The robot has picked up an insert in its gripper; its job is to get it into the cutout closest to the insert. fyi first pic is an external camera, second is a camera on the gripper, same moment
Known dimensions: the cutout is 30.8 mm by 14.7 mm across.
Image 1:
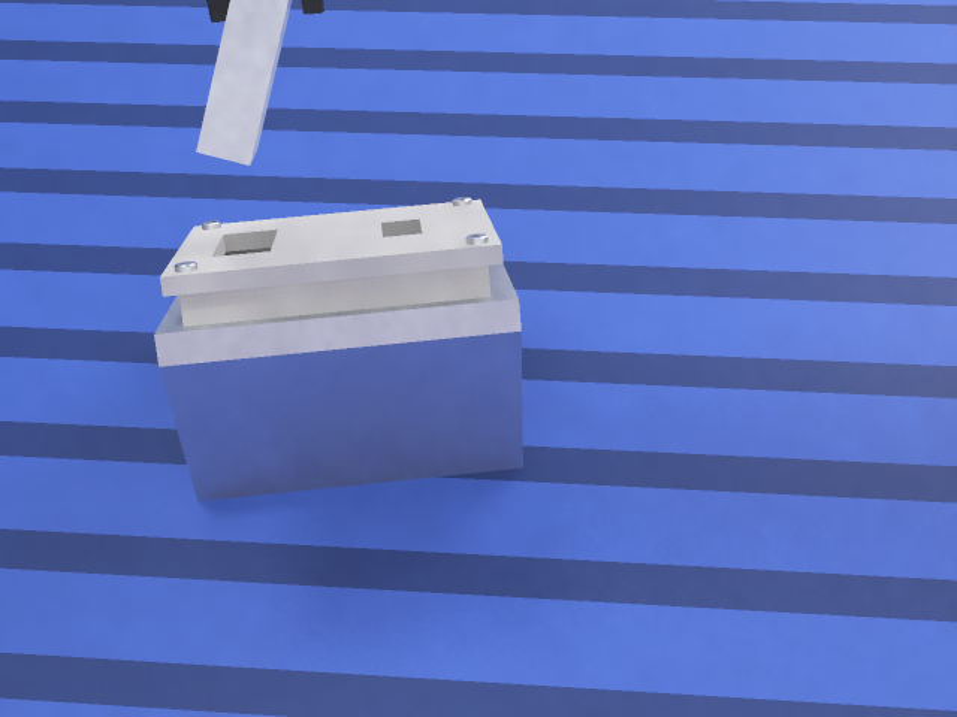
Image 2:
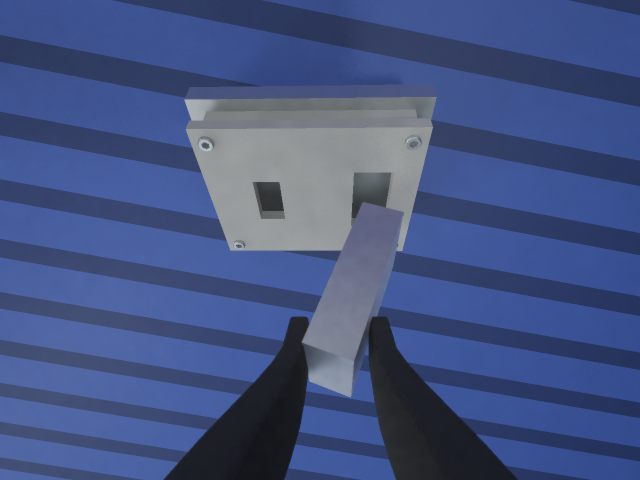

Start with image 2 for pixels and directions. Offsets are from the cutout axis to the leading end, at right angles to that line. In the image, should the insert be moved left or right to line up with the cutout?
Left
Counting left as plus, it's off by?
-1.9 mm
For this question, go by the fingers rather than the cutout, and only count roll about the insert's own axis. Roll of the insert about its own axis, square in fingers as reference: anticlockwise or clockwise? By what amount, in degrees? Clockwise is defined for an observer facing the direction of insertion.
0°
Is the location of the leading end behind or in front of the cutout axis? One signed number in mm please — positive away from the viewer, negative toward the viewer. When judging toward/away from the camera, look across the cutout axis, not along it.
-9.4
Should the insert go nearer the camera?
No
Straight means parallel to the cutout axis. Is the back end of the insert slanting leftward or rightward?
It slants leftward.
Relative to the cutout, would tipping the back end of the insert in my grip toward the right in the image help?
Yes
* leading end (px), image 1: (227, 151)
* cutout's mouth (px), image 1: (246, 242)
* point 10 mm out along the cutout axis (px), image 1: (241, 204)
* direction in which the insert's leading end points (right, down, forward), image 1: [-0.26, 0.94, 0.23]
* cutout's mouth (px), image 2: (370, 201)
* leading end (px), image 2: (379, 236)
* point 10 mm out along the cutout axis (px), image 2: (372, 220)
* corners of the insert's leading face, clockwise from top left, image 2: (362, 201), (404, 212), (393, 265), (359, 256)
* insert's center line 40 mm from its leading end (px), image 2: (339, 343)
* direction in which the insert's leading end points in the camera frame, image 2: [0.36, -0.74, 0.57]
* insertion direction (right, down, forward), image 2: [0.02, -0.79, 0.62]
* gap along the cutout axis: 25.1 mm
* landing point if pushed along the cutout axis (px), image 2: (374, 184)
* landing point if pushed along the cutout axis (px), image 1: (240, 249)
